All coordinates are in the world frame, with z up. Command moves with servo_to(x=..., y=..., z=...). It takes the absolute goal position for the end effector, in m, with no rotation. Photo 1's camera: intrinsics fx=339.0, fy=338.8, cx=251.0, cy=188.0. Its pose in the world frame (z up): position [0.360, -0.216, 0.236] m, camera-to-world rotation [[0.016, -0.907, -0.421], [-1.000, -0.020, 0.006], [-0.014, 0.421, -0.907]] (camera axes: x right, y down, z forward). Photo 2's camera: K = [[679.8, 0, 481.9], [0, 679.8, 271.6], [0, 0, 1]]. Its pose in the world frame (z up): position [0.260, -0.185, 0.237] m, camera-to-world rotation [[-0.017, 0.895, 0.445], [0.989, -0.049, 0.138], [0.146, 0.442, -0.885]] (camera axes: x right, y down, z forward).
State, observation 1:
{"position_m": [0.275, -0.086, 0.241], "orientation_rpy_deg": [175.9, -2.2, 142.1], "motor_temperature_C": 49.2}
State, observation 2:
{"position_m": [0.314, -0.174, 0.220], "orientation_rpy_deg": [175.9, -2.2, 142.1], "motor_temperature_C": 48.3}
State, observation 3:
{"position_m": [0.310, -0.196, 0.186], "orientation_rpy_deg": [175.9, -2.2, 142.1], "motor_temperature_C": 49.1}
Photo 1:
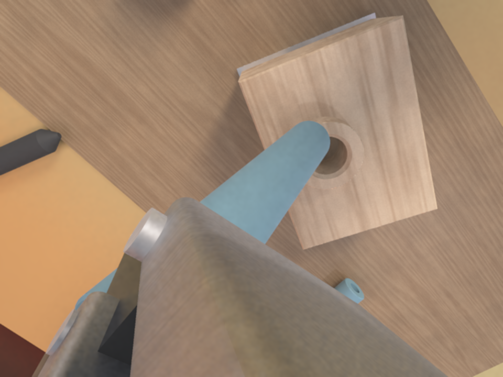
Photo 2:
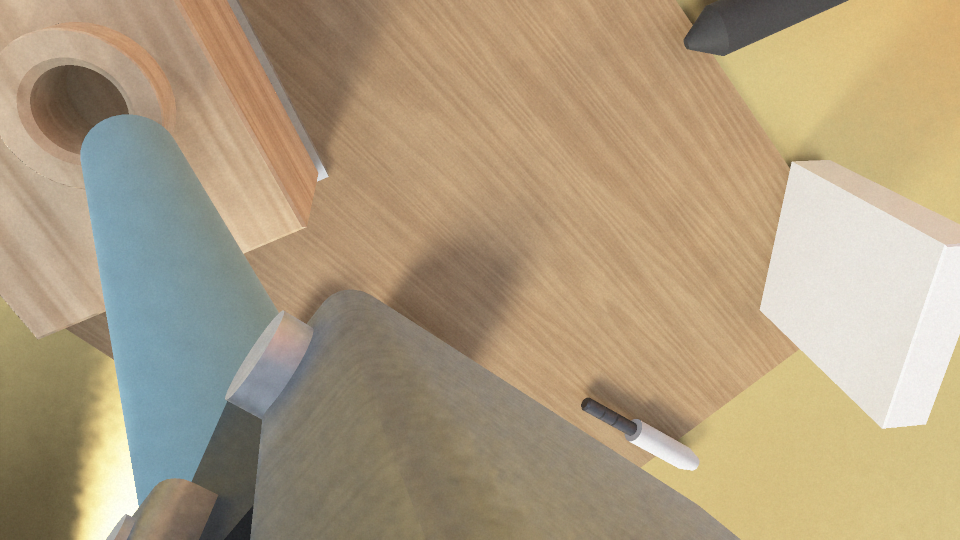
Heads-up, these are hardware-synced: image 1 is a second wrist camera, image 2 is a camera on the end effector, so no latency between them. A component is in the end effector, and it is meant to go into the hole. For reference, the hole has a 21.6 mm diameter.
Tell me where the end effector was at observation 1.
[0.275, -0.086, 0.241]
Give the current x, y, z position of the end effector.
[0.310, -0.196, 0.186]
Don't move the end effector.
servo_to(x=0.310, y=-0.196, z=0.186)
